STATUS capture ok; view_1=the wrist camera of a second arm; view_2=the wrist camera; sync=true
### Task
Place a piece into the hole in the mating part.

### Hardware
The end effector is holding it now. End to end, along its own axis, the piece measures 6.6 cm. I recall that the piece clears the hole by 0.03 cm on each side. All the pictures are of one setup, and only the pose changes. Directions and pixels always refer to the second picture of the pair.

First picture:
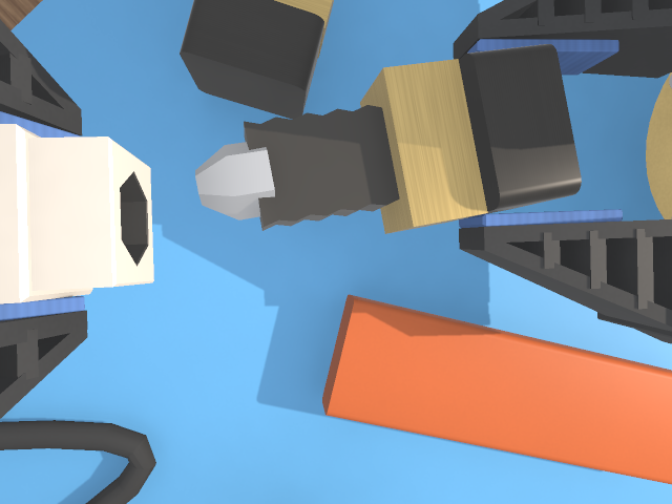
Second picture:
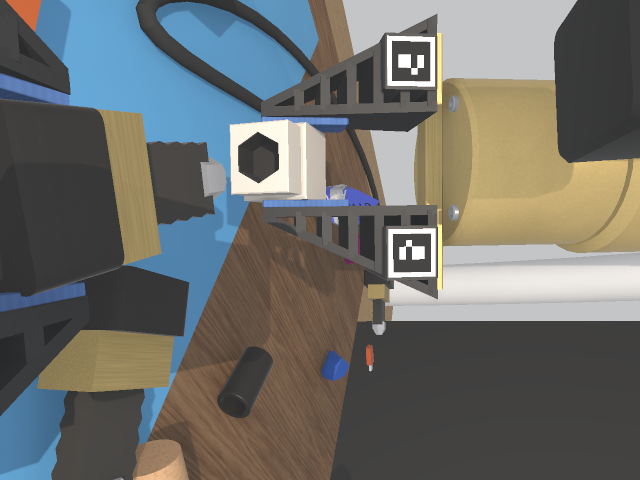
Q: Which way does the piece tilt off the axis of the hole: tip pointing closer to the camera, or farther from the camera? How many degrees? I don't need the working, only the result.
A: 2 degrees closer

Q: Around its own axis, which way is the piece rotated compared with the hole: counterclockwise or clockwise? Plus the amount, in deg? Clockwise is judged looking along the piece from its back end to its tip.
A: 1 degree counterclockwise

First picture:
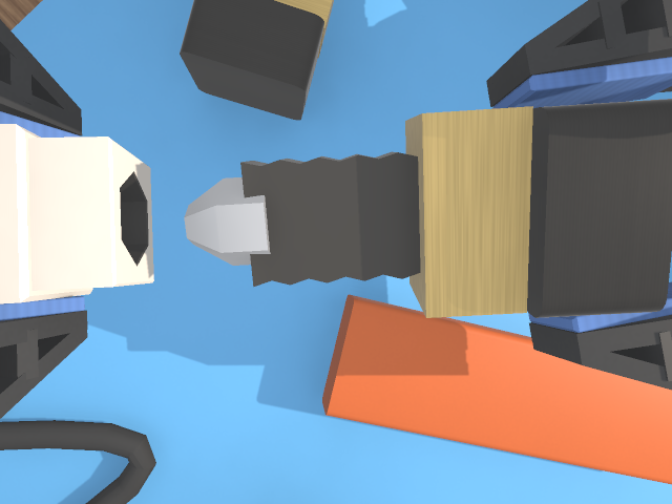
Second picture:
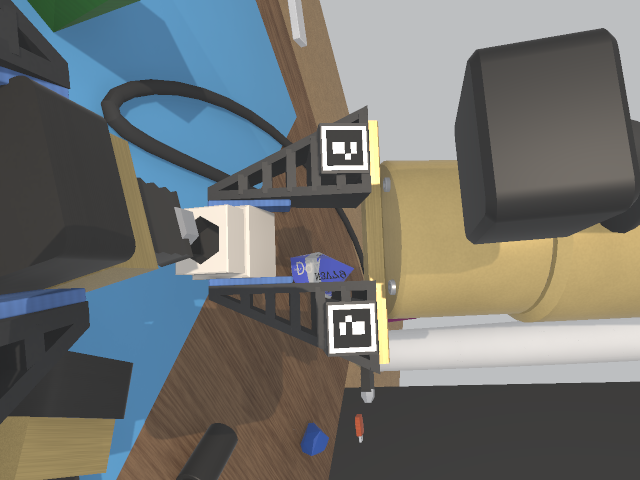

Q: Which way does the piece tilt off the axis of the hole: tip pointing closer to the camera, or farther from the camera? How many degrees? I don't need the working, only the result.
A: 7 degrees farther

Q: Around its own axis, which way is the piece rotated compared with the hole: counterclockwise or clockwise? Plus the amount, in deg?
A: 14 degrees counterclockwise

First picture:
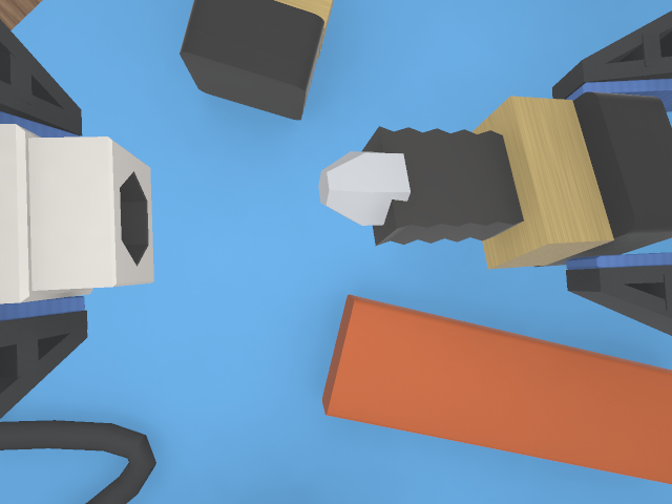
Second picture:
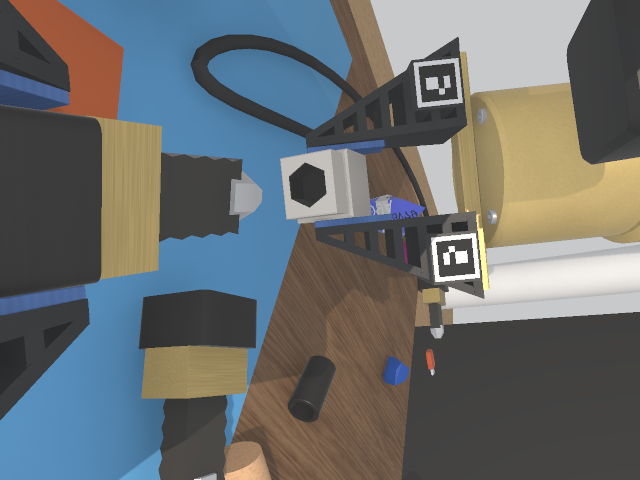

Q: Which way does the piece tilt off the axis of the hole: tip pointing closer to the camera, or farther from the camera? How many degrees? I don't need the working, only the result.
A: 12 degrees closer

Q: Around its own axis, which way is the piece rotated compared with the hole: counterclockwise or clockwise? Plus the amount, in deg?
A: 14 degrees clockwise

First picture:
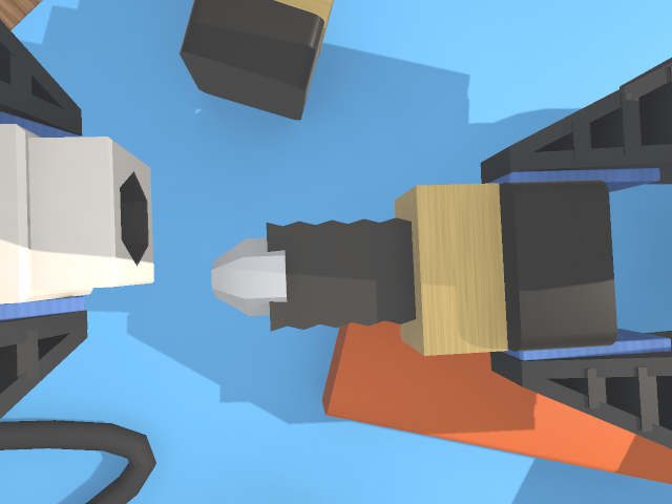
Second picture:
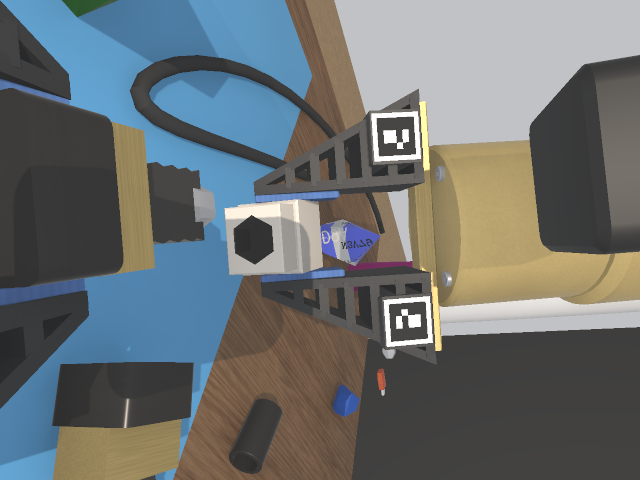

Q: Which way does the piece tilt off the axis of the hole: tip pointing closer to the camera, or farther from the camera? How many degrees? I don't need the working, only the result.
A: 1 degree farther

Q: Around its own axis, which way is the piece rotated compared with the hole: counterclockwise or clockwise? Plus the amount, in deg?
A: 0 degrees

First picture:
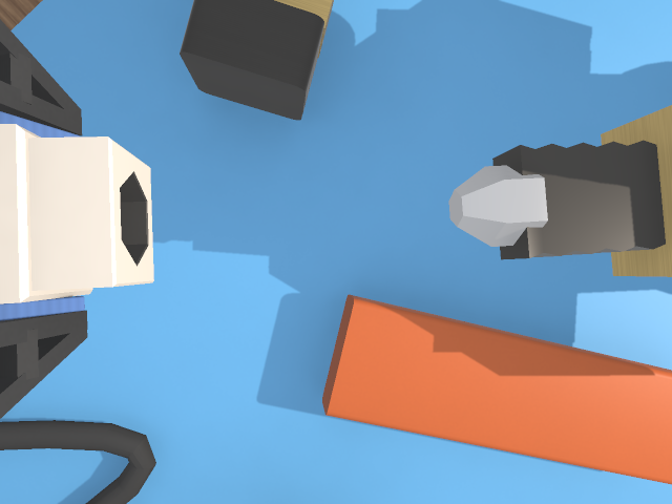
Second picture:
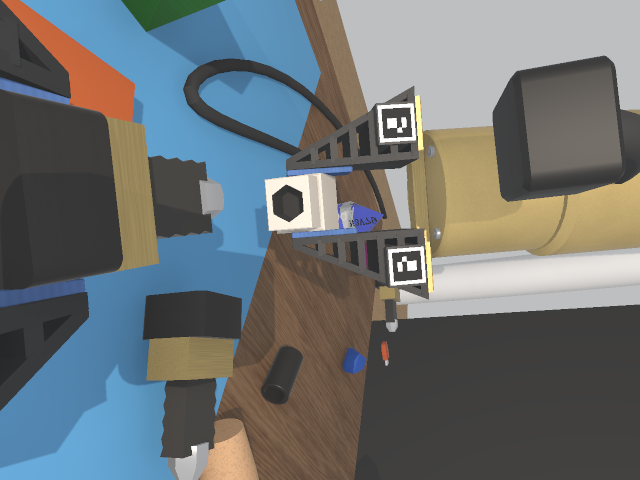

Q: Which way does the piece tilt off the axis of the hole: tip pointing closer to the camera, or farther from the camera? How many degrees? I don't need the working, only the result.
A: 2 degrees closer

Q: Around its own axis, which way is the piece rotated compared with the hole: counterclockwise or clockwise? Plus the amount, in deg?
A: 0 degrees
